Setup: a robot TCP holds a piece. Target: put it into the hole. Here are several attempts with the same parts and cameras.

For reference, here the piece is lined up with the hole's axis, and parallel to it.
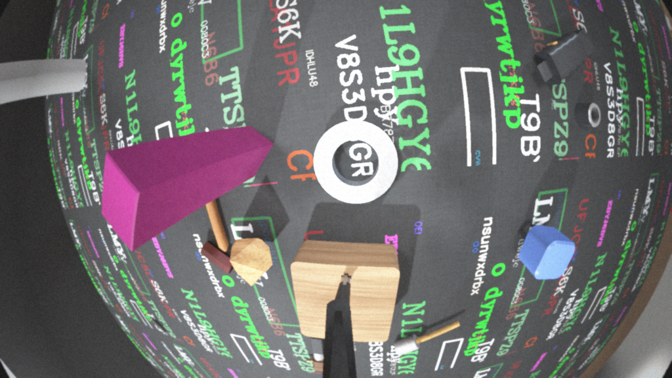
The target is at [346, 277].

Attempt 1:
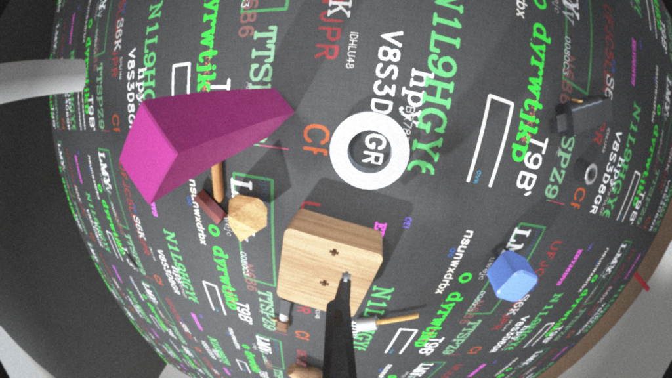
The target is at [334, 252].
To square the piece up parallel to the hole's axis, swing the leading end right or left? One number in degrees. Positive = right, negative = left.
0
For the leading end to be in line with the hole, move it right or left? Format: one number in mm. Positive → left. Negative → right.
+10.0
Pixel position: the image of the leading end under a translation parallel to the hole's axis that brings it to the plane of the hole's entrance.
[349, 255]
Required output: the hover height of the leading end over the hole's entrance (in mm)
17.2 mm

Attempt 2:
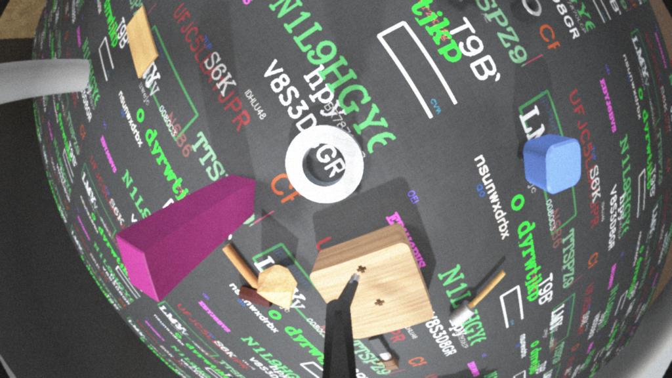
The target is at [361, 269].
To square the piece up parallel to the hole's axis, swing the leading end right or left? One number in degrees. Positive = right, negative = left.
-13
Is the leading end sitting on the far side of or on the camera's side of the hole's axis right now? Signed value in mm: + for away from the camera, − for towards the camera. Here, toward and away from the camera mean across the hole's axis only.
-0.9
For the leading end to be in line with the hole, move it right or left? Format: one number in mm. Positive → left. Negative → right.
-2.6
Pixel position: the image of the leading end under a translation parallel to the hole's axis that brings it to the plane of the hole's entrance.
[357, 267]
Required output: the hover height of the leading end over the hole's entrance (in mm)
8.0 mm

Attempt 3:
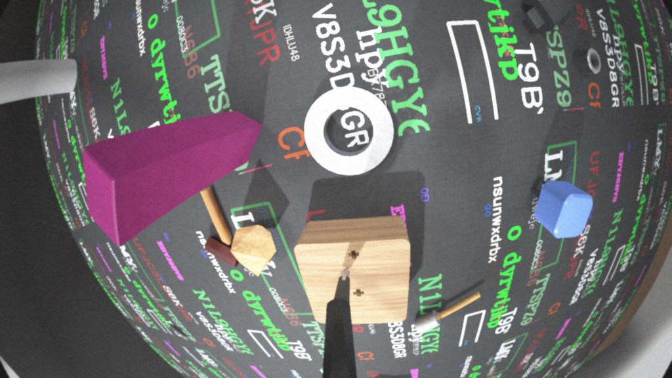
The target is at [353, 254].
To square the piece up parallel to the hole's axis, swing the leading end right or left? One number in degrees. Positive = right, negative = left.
+1
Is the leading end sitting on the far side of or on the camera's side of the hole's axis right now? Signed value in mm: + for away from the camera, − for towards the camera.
+10.9
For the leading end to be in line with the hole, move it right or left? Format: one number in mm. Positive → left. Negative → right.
-3.3
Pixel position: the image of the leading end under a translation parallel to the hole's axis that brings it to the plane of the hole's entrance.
[345, 268]
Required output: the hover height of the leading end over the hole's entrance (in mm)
2.2 mm

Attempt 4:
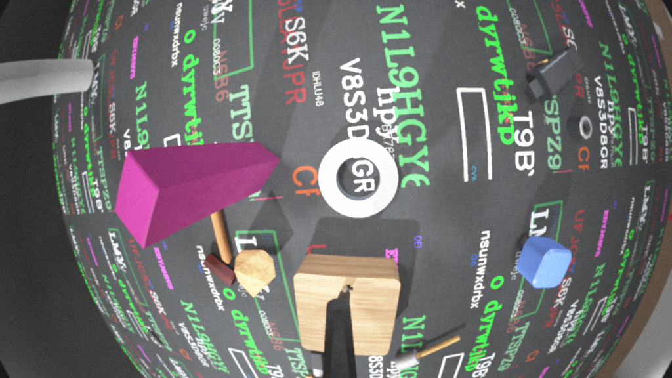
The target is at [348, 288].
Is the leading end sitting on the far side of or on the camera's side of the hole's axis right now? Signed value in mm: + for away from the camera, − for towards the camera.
+0.2
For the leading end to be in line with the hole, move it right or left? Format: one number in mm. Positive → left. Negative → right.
-1.2
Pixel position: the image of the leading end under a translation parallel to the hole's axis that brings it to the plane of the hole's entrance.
[346, 288]
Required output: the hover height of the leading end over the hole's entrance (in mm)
1.0 mm

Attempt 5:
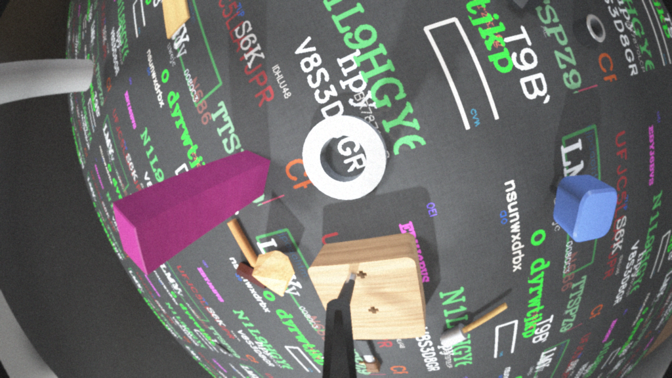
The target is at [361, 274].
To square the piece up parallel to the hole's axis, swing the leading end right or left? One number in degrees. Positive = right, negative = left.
+1
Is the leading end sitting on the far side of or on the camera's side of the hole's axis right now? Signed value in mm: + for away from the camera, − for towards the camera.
+1.9
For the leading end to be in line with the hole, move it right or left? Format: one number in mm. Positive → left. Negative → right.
-5.0
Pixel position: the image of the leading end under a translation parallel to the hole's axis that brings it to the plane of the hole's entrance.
[352, 274]
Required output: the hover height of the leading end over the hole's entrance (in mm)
1.2 mm

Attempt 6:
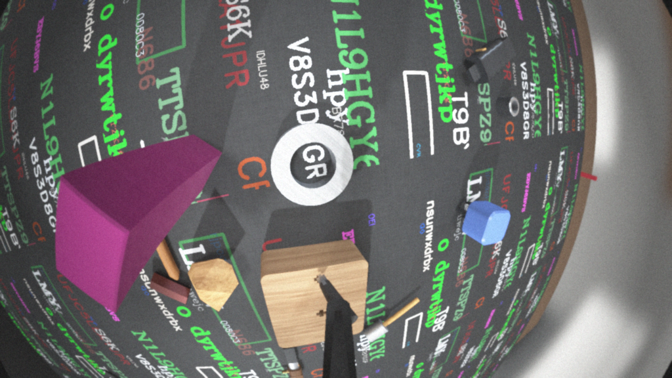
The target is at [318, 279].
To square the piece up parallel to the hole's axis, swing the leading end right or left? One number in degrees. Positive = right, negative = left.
+8
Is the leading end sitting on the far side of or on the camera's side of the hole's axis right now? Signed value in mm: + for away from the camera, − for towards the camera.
-3.3
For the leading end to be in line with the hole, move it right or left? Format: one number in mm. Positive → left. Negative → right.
+1.3
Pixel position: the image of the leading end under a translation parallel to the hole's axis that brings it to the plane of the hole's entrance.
[319, 274]
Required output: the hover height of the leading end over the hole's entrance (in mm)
2.9 mm

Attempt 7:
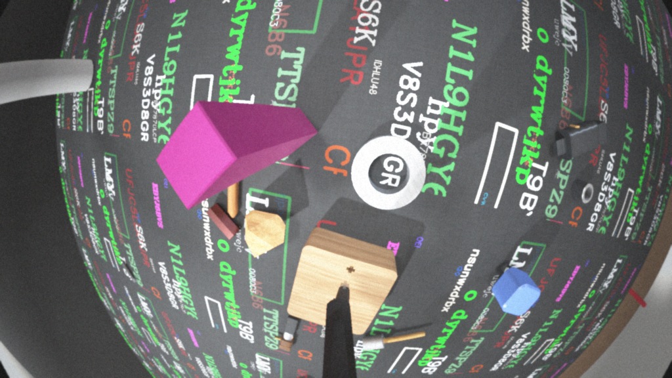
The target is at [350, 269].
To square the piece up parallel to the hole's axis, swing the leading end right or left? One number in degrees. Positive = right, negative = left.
0
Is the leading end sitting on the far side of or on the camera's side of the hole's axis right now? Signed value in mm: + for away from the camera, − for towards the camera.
-0.8
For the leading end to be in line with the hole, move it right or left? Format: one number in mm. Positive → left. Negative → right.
-2.1
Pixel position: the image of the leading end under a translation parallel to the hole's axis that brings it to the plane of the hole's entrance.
[347, 268]
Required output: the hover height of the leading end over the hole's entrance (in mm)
16.2 mm
